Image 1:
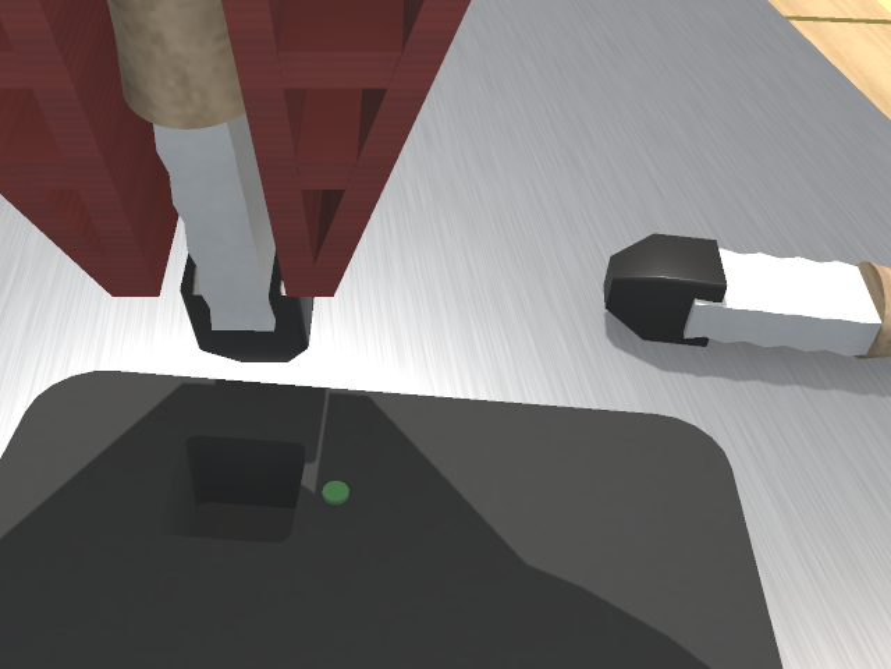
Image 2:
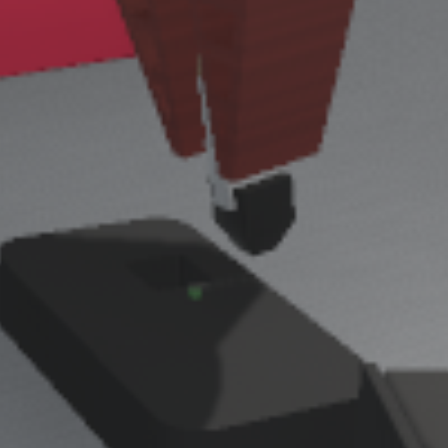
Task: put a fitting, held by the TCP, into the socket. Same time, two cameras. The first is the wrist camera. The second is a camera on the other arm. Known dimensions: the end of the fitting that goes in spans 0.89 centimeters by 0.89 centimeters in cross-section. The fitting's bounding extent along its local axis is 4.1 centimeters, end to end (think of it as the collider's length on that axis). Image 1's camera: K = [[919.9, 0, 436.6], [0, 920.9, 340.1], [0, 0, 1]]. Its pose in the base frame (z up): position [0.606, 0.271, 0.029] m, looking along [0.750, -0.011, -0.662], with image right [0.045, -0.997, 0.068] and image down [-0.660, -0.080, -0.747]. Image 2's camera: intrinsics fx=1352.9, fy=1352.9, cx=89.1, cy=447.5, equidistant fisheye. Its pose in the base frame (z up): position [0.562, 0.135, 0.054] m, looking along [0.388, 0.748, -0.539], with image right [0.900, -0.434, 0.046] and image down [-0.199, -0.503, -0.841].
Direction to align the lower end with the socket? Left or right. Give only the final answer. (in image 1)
Left
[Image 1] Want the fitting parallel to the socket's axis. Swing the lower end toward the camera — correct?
Yes
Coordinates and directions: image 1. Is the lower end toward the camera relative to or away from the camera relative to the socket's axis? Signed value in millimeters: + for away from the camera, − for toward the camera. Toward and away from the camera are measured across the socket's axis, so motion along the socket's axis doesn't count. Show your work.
Image 1: lower end at (267, 342), socket at (235, 486)
Image 2: lower end at (257, 247), socket at (168, 271)
Let g be the gap along the axis, d the offset away from image 1's camera, and s the offset to the right in image 1
s ≈ 3.6 mm
In image 1 it looks 11.9 mm out along the axis: 0.64 g + 0.77 d - 0.03 s = 11.9
In image 2 it looks 4.6 mm out along the axis: 0.91 g + 0.3 d - 0.3 s = 4.6
Solving: g = 1.5 mm, d = 14.3 mm
So: +14.3
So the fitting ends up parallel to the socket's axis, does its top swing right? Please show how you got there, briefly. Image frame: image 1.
Lower end at (267, 342)
30 mm back along its center line: (197, 45)
If it were straight, that would be at (242, 3)
The difference has a component of 49.7 px left
At about 16.0 px/mm, that's 49.7 / 16.0 = 3.1 mm
Its top leans asin(3.1 / 30) = 6° that way, so its lower end points right
So: Yes
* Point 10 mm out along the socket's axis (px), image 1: (224, 393)
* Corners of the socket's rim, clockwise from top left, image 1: (187, 434), (308, 443), (288, 544), (153, 533)
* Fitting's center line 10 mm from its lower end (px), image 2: (251, 185)
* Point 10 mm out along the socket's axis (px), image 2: (173, 206)
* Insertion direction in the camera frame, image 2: [-0.05, 0.84, 0.54]
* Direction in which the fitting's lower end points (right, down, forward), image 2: [0.15, 0.82, 0.56]
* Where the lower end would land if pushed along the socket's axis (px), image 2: (256, 257)
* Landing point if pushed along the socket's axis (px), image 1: (268, 355)
